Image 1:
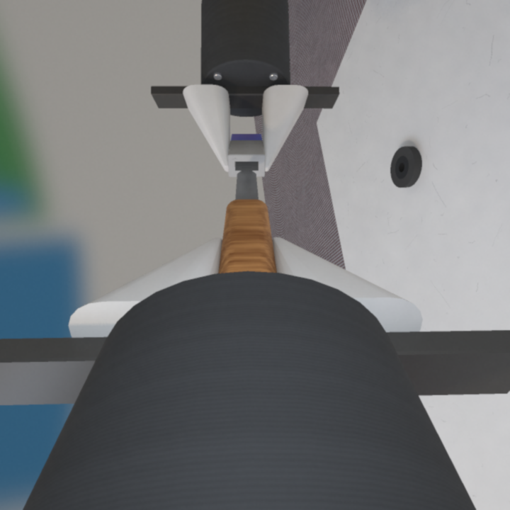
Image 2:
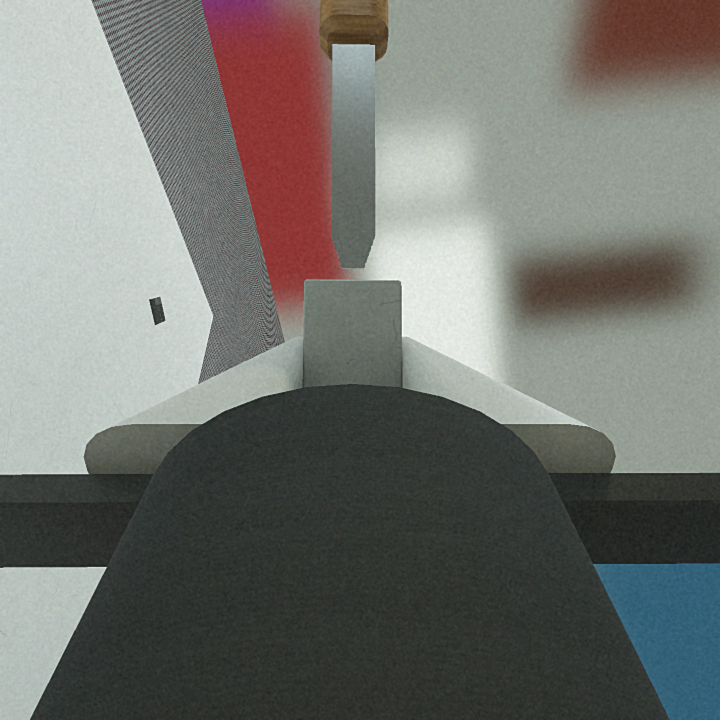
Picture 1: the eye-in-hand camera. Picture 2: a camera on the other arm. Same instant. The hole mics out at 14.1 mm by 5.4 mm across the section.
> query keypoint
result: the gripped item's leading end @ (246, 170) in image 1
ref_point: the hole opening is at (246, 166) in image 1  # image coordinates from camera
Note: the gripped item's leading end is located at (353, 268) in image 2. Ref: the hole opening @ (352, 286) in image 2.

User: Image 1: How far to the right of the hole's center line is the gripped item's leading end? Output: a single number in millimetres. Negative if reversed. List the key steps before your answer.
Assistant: Leading end at (246, 170), hole at (246, 166)
Gap along the axis ≈ 4.9 mm
Pushed straight in, it lands at (246, 168)
Its miss has a component of 0.1 px to the left
Scale that way ≈ 1.67 px/mm
Offset = 0.1 / 1.67 = 0.1 mm
Answer: -0.1
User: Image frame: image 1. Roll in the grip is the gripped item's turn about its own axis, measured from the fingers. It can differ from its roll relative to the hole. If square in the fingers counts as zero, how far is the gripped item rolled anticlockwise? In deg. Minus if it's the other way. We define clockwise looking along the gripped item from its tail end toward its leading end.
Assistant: 0
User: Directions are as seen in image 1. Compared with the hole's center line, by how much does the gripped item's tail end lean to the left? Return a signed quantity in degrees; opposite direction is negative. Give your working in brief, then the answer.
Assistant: Leading end at (246, 170)
50 mm back along its center line: (247, 206)
If it were straight, that would be at (247, 206)
The difference has a component of 0.0 px to the left
At about 2.23 px/mm, that's 0.0 / 2.23 = 0.0 mm
Its tail end leans asin(0.0 / 50) = 0° that way
Answer: 0
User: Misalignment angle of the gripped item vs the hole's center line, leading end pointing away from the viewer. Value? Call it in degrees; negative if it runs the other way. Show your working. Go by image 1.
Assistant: Leading end at (246, 170)
50 mm back along its center line: (247, 206)
If it were straight, that would be at (247, 206)
The difference has a component of 0.7 px toward the viewer
At about 2.06 px/mm, that's 0.7 / 2.06 = 0.3 mm
Its tail end leans asin(0.3 / 50) = 0° that way
Answer: 0
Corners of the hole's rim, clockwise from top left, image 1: (234, 161), (258, 161), (258, 170), (235, 170)
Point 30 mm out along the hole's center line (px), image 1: (246, 184)
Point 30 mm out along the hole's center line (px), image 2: (353, 167)
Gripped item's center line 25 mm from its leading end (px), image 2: (353, 170)
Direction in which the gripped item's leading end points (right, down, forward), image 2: [0.00, 1.00, -0.08]
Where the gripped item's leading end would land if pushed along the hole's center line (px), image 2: (353, 288)
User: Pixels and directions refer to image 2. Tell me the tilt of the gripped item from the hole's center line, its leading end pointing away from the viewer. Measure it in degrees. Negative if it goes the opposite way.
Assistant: 0
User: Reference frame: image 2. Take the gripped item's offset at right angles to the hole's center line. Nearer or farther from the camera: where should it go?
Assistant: nearer
